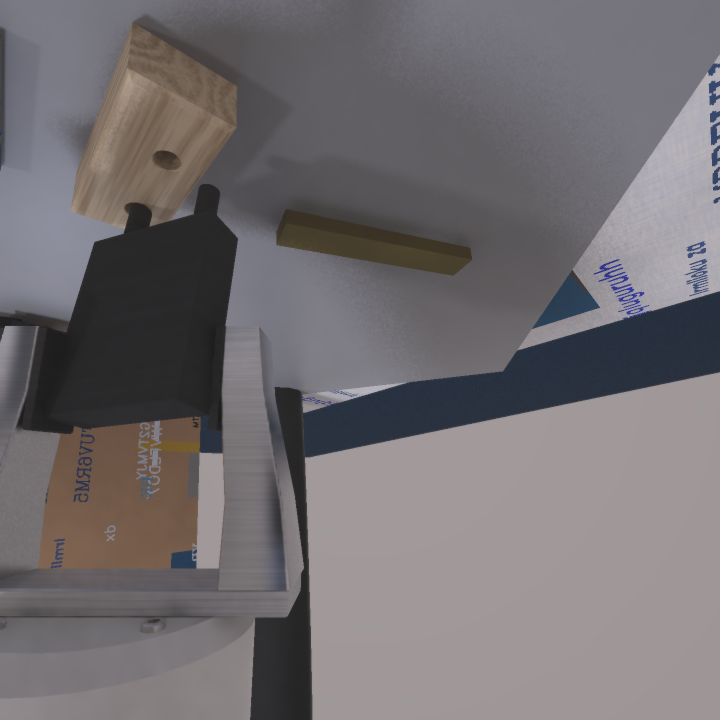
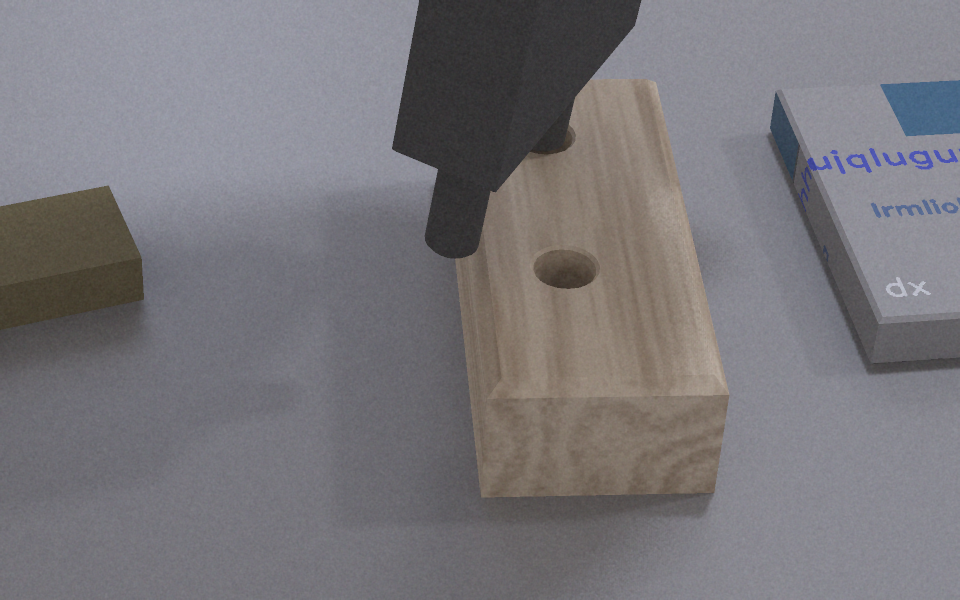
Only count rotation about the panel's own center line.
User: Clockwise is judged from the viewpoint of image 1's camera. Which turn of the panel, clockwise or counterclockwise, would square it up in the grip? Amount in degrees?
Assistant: clockwise, 19°
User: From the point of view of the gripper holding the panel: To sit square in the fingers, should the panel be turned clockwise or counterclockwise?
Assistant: clockwise
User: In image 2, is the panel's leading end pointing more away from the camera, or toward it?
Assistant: away
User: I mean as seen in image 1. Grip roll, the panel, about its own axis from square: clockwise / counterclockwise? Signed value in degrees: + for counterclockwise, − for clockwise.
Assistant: +19
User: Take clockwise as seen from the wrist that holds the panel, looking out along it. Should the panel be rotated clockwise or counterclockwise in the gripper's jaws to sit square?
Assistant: clockwise
